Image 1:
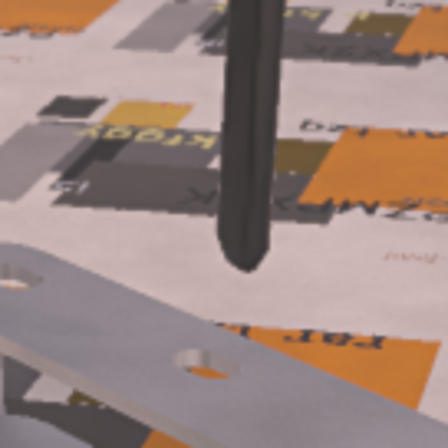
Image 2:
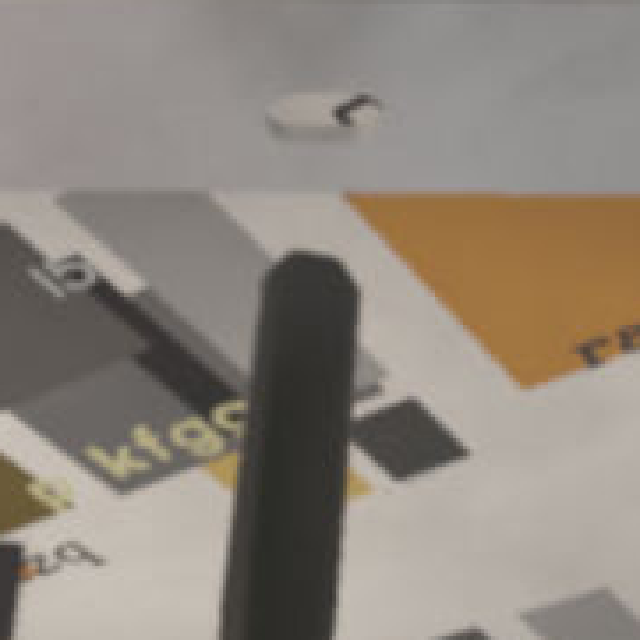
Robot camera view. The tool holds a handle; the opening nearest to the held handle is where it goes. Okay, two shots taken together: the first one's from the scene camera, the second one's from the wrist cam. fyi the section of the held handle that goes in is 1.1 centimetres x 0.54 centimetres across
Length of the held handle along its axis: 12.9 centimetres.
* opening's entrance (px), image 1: (206, 364)
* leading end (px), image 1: (241, 263)
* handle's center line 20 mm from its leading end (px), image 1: (248, 148)
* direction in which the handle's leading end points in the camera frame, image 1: [-0.07, 0.89, 0.45]
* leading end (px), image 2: (314, 262)
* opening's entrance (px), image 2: (325, 119)
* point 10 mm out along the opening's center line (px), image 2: (330, 183)
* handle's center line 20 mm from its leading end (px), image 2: (299, 404)
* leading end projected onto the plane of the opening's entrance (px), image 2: (306, 156)
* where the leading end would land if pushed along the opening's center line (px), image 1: (241, 357)
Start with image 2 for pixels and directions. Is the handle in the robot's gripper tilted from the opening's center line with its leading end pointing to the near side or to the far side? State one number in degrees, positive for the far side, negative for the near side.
+2.9
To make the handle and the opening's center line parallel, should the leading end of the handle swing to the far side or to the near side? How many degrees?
2.9° to the near side
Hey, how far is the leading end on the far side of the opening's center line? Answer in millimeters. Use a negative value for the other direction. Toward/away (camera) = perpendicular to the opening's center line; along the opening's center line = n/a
+5.7
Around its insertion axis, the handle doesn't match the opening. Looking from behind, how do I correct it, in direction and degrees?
Counter-clockwise by 8.2°
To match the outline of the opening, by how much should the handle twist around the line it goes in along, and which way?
Anticlockwise, 8.2°.
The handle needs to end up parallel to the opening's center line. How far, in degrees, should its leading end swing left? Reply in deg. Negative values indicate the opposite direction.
+6.9
